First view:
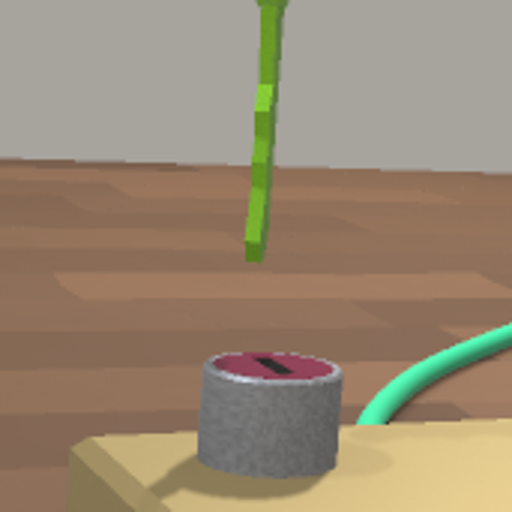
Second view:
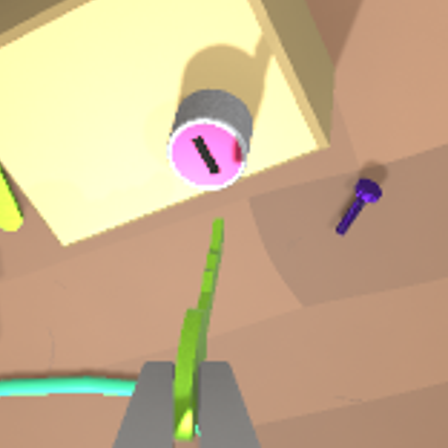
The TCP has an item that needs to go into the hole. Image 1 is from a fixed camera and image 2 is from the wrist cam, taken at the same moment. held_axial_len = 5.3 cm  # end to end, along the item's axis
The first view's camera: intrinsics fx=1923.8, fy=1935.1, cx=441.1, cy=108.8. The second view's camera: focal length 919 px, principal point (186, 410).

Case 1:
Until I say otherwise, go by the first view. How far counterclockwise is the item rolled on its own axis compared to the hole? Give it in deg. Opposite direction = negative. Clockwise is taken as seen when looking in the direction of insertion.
-29

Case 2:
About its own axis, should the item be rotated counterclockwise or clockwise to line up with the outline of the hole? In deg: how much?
29° counterclockwise

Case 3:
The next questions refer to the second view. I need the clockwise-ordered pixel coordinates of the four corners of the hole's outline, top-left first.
(190, 139), (201, 135), (222, 171), (211, 175)

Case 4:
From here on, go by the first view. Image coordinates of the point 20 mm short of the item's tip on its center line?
(266, 101)

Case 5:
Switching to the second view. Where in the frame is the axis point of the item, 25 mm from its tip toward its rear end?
(203, 307)

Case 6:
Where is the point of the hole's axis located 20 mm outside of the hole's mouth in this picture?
(193, 214)

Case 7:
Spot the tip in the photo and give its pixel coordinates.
(219, 226)

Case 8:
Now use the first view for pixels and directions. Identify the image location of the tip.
(255, 260)

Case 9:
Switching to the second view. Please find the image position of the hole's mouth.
(206, 155)

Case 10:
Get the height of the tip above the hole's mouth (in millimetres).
11.1

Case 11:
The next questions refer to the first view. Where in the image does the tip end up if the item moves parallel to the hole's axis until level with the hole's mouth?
(248, 348)

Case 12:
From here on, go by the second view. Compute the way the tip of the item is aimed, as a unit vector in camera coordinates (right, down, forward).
[0.14, -0.73, 0.66]

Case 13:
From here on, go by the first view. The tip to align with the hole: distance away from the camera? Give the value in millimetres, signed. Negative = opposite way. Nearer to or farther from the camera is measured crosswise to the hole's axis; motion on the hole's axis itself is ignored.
-9.4

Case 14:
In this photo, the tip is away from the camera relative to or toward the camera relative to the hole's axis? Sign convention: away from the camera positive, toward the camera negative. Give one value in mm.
+9.4

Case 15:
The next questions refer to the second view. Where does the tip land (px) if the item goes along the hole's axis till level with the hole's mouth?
(226, 194)

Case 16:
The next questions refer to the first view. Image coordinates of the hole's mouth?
(273, 366)

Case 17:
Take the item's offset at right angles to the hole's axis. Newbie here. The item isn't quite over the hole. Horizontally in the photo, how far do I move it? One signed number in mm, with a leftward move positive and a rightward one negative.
-3.2 mm
